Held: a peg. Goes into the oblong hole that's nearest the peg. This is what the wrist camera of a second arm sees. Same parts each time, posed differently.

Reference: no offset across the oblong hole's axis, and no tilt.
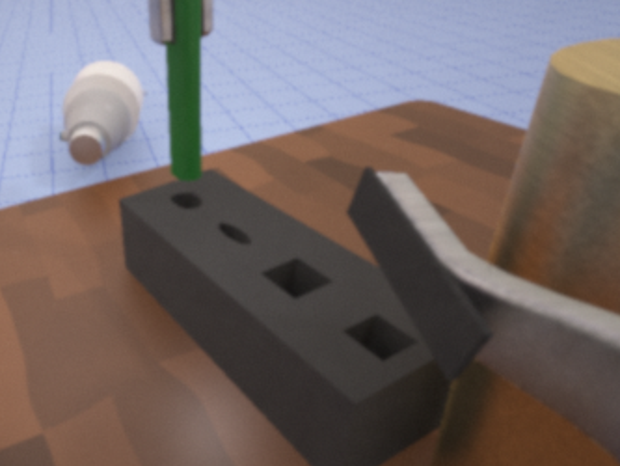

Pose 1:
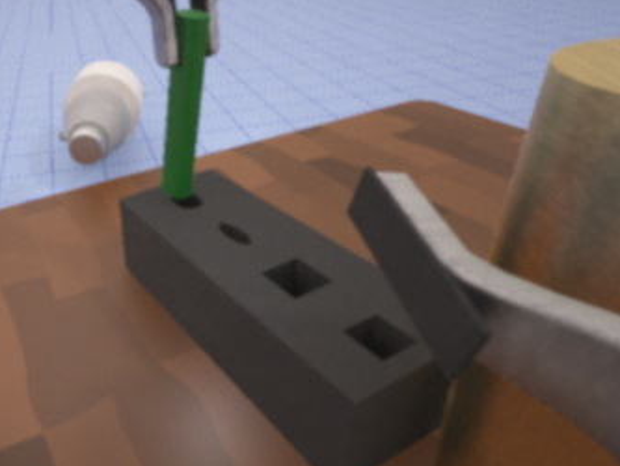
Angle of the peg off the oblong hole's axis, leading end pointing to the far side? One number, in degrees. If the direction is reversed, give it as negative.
+2
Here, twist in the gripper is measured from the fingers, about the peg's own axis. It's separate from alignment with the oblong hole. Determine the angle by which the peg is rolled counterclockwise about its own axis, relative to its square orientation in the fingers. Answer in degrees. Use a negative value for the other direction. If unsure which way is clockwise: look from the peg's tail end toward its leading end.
-3
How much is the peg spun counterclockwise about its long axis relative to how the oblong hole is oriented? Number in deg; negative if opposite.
+1

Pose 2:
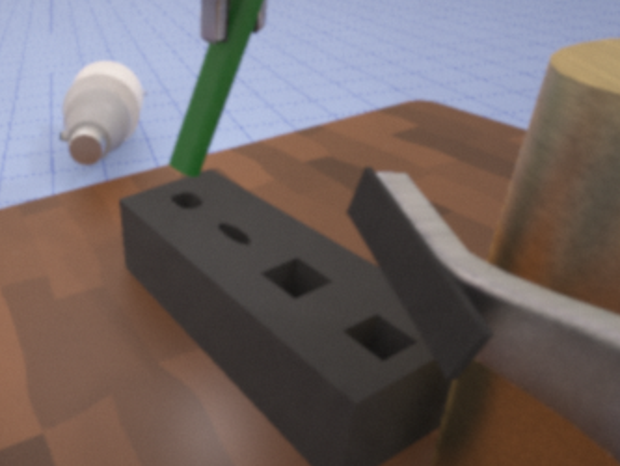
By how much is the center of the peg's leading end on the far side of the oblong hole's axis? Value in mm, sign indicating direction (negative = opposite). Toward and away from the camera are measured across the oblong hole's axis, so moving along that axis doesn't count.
+1.4
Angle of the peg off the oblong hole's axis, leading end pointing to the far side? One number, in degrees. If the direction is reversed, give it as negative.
-8
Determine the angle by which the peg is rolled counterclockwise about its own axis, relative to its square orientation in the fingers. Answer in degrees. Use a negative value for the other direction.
-1
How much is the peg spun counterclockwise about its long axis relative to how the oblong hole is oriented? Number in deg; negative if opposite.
+10

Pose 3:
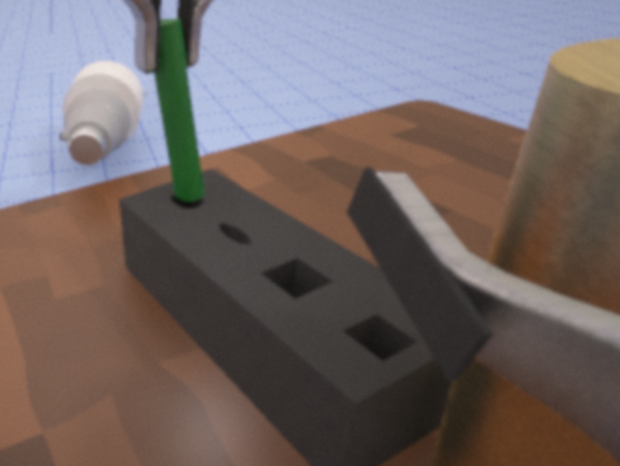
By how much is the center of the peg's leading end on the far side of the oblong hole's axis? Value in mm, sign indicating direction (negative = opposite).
+1.7
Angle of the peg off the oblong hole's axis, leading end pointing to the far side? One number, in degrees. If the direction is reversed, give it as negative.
-2
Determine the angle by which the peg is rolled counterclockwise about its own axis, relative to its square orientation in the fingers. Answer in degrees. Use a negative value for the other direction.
+2
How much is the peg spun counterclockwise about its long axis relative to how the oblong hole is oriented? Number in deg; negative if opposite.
+2

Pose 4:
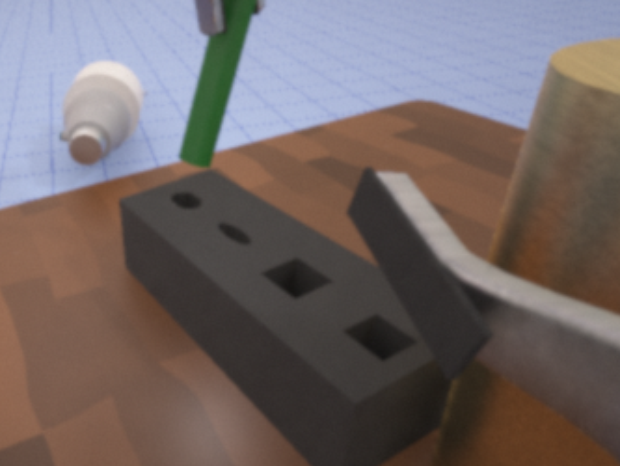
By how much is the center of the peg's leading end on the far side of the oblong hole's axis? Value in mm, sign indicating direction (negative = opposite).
+3.9
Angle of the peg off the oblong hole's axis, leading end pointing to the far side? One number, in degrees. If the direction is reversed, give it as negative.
-10
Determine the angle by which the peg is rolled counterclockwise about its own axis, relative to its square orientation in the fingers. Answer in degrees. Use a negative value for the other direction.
-2
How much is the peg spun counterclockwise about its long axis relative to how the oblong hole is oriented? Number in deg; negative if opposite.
+12

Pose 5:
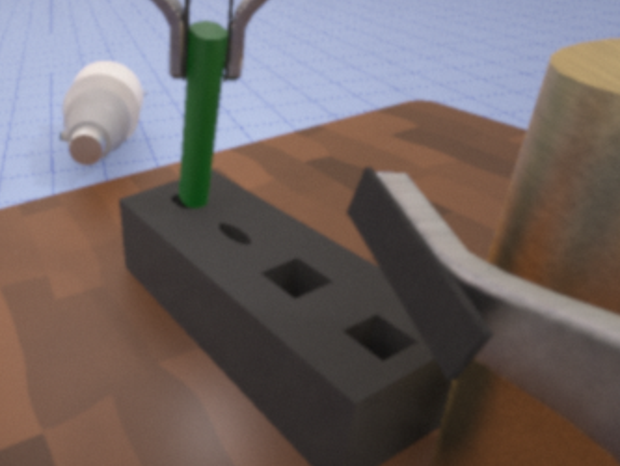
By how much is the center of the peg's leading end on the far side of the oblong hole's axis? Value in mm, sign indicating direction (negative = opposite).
-4.8
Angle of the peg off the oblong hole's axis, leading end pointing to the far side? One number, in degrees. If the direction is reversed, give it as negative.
+11
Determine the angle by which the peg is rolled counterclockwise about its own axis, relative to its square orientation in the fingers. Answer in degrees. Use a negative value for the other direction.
+30
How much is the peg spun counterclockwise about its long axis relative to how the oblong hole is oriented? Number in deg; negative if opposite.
-10

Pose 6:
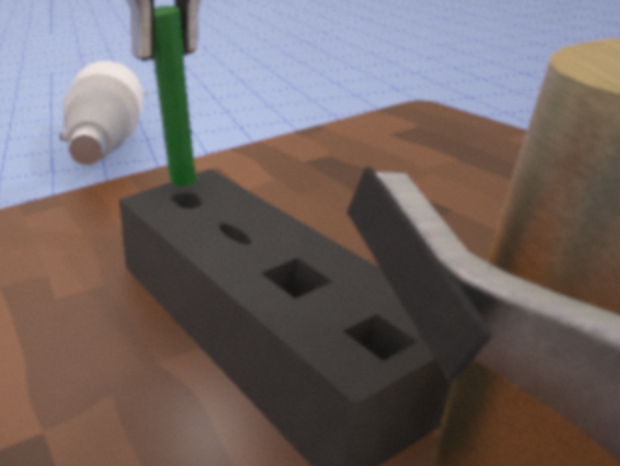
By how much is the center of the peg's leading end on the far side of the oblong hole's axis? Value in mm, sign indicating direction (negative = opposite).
+9.4
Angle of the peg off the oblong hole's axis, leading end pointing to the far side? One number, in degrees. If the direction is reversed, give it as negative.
+3
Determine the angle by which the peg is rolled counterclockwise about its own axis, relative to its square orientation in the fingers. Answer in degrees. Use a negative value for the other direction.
-11
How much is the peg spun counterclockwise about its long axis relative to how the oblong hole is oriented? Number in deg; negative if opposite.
-15

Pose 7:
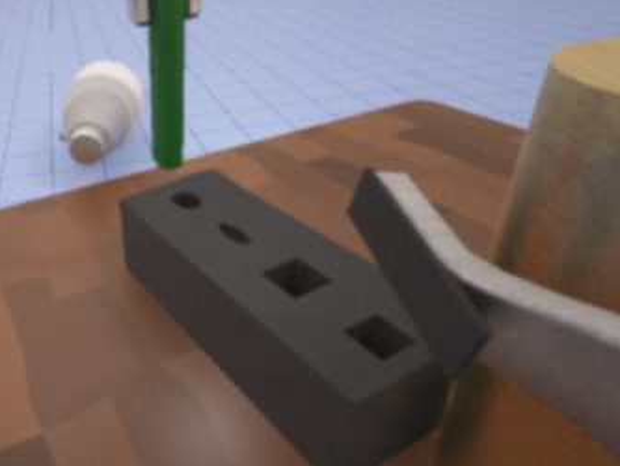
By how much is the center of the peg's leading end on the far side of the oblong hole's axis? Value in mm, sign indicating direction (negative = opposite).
-8.4
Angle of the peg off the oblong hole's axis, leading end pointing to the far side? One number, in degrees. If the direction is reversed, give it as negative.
+9
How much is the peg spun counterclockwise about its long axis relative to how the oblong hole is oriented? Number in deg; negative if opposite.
-6
